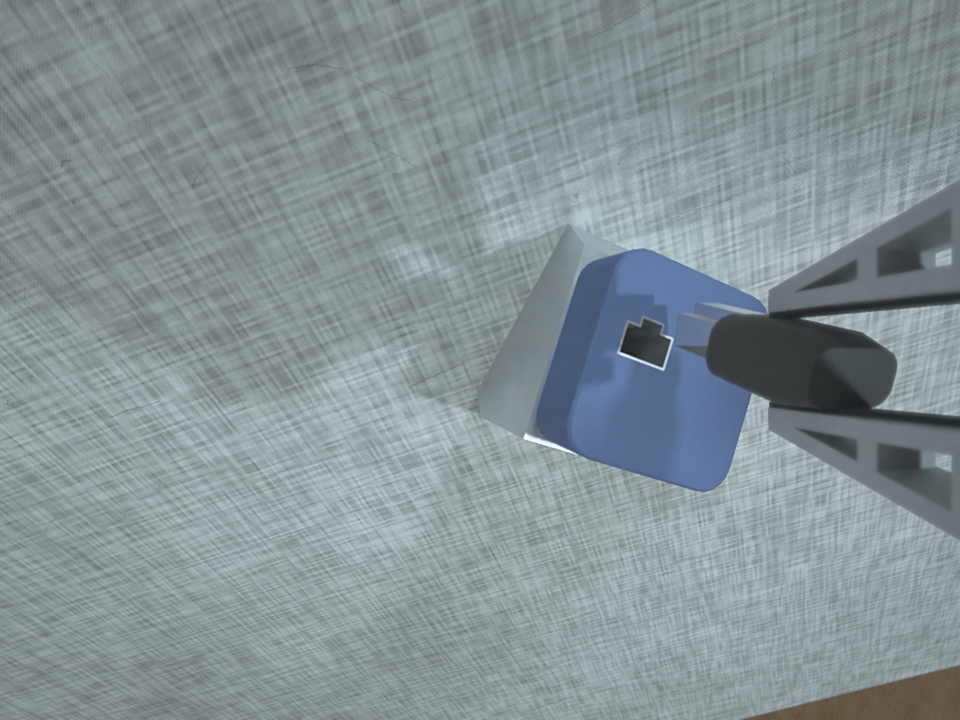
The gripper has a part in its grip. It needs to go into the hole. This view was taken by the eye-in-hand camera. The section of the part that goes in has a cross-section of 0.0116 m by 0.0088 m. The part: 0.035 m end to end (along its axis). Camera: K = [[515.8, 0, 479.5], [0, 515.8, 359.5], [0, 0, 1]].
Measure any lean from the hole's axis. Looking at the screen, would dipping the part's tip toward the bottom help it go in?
Yes
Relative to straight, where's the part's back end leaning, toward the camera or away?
It's leaning toward the camera.
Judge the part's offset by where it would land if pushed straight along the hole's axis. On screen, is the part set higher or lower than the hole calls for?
higher
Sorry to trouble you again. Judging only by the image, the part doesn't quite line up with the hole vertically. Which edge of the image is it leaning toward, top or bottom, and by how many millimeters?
Top, 3 mm
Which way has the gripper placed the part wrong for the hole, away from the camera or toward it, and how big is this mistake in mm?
Away from the camera, 5 mm.
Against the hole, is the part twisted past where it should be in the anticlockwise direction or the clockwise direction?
anticlockwise
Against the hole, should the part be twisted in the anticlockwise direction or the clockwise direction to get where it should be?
clockwise
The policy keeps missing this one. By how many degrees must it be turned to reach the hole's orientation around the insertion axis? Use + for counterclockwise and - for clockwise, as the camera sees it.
-18°
